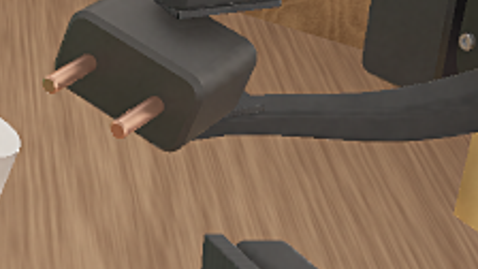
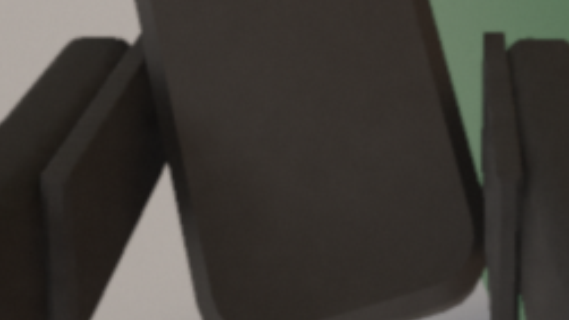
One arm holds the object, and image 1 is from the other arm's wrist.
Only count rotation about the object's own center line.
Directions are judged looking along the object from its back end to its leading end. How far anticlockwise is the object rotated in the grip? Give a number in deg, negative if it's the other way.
16
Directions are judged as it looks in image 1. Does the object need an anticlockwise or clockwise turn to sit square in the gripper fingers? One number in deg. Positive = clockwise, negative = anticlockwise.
-16
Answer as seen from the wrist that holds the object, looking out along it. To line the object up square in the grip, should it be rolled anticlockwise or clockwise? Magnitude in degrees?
Clockwise, 16°
